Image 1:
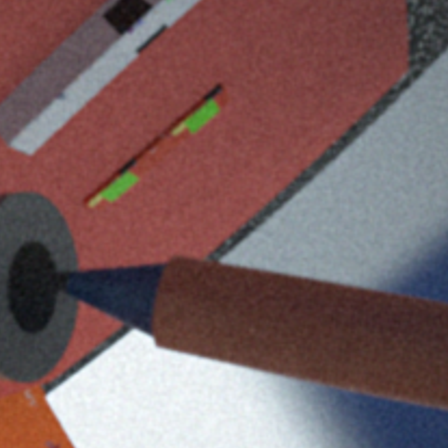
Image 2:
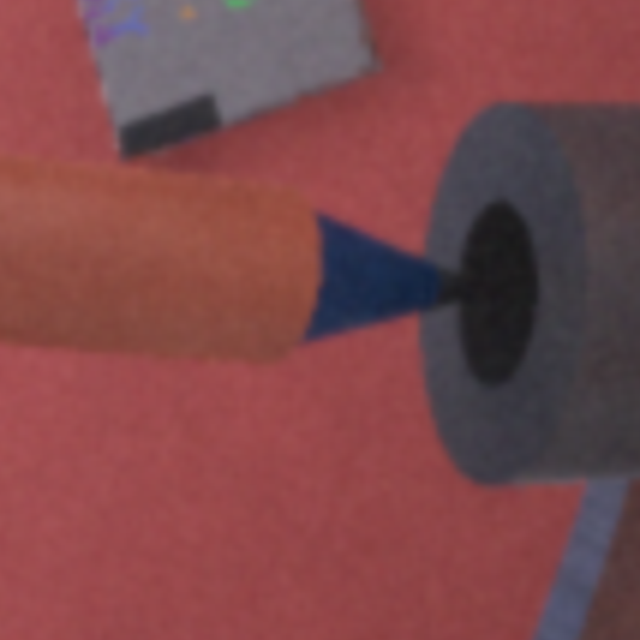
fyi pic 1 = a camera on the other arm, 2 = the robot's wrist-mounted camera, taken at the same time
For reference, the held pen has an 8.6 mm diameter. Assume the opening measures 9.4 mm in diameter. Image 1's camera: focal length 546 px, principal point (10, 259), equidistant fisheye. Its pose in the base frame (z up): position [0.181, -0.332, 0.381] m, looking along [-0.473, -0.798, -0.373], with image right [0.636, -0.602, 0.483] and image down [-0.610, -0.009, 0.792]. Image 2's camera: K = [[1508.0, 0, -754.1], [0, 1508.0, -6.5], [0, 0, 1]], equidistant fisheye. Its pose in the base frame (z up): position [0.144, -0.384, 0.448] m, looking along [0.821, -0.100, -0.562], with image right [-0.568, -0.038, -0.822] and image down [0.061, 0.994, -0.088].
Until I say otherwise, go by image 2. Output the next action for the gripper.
Swing the held pen's rear end 3° down in the image and 10° away from the camera, pivoting on its leading end. Shift the held pen 0.0010 m toward the camera. Then push it straight in.
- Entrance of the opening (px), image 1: (34, 287)
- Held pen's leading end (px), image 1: (44, 277)
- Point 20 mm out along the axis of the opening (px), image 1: (234, 288)
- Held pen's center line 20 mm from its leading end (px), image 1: (246, 317)
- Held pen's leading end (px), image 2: (469, 289)
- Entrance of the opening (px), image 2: (495, 293)
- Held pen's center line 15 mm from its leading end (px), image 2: (236, 271)
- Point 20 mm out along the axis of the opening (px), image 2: (146, 293)
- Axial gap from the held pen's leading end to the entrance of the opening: 0.0011 m
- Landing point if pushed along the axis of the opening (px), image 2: (487, 289)
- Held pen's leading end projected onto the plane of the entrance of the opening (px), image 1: (35, 277)

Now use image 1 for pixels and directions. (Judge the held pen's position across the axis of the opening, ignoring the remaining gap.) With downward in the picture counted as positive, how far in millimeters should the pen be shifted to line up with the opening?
+1.0 mm

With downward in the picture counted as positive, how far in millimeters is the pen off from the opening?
-1.0 mm
